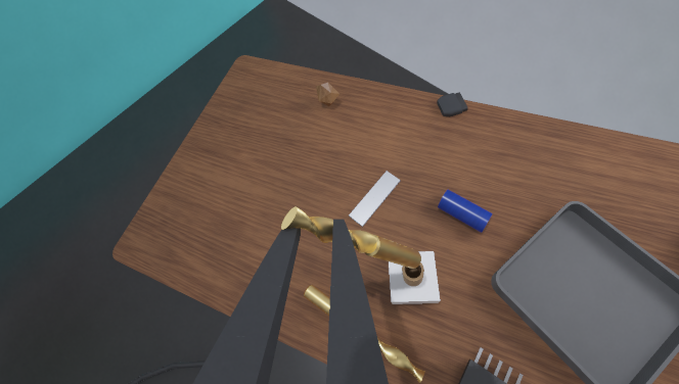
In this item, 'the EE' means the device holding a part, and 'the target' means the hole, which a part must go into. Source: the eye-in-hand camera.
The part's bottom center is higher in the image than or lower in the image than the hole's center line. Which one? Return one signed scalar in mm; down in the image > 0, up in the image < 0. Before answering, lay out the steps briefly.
Bottom at (413, 259), hole at (413, 269)
Gap along the axis ≈ 37.5 mm
Pushed straight in, it lands at (413, 268)
Its miss has a component of 1.2 px up in the image
Scale that way ≈ 1.31 px/mm
Offset = 1.2 / 1.31 = 0.9 mm
=> -0.9
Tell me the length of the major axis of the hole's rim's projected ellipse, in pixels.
18 px
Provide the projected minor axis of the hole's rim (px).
16 px
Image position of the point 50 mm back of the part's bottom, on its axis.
(374, 246)
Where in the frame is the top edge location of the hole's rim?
(412, 261)
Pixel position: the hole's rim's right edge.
(421, 269)
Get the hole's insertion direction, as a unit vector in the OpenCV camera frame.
[0.17, 0.48, 0.86]
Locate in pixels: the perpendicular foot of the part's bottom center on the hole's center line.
(413, 260)
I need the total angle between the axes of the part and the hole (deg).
29 deg
